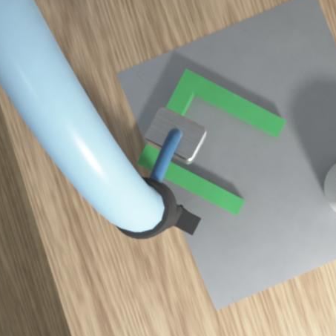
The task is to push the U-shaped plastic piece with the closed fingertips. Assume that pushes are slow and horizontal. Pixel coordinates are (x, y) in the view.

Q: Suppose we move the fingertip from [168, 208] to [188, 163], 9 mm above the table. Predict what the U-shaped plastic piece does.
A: It slides along with almost no turn.
